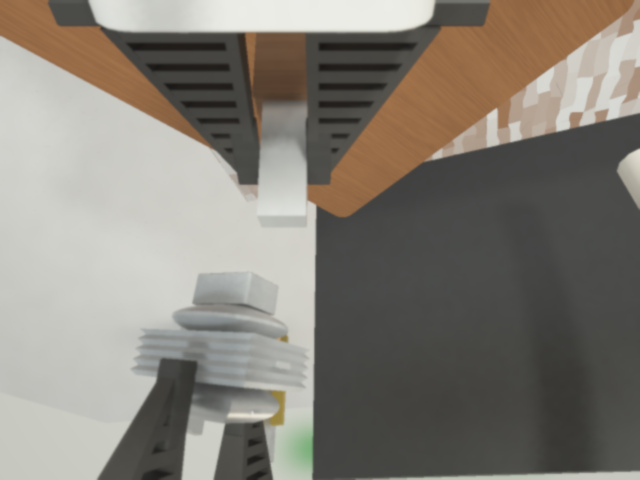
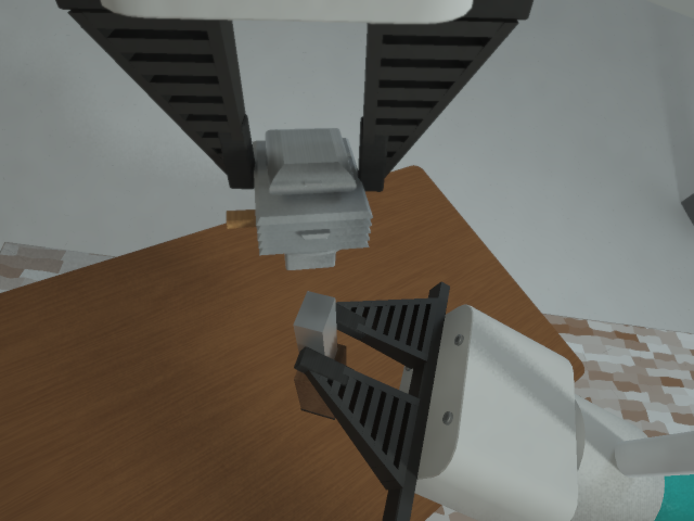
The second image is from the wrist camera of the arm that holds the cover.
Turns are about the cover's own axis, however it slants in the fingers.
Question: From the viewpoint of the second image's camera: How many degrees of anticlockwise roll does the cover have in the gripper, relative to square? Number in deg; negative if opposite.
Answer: 10.2
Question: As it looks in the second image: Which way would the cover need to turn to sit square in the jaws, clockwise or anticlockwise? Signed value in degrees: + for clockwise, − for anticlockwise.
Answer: 10.2
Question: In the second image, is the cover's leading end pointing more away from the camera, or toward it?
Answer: Away
